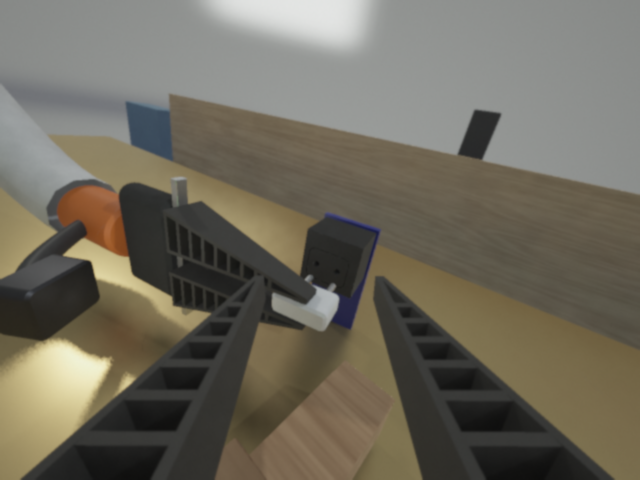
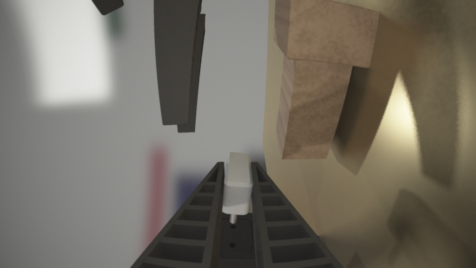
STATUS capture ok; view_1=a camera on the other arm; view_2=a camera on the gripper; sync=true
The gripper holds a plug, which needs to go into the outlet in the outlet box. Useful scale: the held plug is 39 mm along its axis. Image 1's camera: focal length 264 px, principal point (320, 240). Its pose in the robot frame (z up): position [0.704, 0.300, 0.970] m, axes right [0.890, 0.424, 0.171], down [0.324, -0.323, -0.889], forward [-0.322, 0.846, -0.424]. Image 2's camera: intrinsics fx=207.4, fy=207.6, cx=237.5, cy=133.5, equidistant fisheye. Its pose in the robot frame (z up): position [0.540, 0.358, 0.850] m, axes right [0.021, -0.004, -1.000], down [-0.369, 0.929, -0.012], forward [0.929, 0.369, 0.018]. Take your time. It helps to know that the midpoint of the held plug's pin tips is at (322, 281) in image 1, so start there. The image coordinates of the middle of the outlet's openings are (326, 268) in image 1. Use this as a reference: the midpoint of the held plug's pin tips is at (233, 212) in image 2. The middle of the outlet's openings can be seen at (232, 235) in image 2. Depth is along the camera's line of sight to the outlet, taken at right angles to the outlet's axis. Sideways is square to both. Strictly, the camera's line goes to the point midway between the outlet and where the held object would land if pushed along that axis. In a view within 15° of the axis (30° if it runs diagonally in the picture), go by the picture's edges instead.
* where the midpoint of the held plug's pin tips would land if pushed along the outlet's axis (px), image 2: (233, 230)
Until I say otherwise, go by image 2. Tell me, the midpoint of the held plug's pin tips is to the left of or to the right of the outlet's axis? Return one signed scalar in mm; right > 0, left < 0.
0.5
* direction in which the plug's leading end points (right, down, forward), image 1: [0.42, -0.41, 0.81]
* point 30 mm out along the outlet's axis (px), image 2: (232, 206)
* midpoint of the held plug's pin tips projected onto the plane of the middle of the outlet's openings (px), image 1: (331, 270)
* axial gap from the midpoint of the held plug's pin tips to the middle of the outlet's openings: 19.5 mm
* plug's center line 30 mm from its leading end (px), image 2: (237, 178)
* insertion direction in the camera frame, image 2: [0.00, 0.93, 0.37]
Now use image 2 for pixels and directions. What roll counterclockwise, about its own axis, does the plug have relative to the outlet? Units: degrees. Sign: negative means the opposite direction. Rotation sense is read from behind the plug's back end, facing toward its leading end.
1
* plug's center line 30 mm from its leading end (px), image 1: (303, 304)
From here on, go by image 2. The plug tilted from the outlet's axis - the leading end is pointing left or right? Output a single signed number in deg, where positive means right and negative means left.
-6
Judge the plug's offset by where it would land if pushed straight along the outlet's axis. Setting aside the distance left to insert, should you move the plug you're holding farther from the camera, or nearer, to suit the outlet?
Nearer
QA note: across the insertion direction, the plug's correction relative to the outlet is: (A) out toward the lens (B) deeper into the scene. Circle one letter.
A
